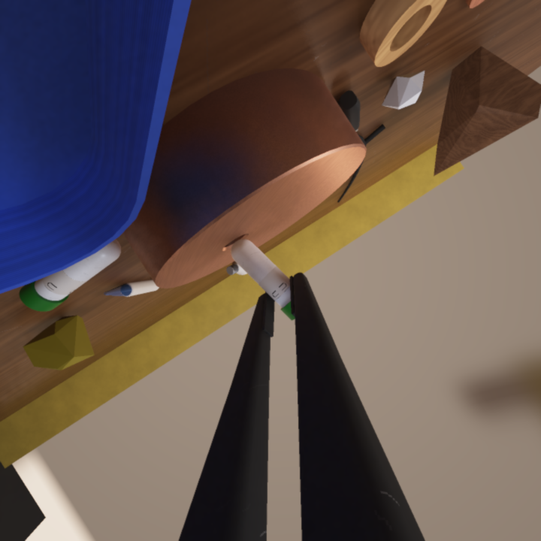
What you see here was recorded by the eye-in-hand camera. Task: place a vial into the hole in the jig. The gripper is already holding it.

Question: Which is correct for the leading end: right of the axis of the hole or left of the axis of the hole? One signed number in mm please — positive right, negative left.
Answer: -0.6
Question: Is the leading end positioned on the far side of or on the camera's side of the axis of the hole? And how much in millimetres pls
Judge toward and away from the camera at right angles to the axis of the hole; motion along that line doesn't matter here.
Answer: Hard to tell from this view: somewhere between 13.0 mm to the camera's side and 1.0 mm to the far side. A closer look or another angle would help.
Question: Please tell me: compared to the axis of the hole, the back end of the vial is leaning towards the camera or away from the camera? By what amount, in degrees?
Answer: towards, 3.8 degrees
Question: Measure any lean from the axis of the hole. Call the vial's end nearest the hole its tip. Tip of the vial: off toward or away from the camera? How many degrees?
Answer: Away, 3.8°
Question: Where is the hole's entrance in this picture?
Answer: (235, 242)
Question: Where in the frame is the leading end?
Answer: (234, 243)
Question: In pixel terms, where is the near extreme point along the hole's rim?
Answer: (234, 240)
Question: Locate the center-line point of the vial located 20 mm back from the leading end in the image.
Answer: (260, 268)
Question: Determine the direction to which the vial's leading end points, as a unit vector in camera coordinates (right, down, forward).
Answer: [-0.71, -0.70, 0.05]
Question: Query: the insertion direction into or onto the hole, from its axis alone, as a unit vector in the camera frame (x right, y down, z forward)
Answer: [-0.54, -0.84, 0.01]
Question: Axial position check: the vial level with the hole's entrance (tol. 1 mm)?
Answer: yes
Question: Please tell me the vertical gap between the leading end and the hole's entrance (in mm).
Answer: 0.5 mm
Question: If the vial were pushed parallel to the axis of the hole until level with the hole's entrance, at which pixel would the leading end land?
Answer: (234, 242)
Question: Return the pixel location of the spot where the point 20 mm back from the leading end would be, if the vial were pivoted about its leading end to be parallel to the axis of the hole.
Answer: (254, 273)
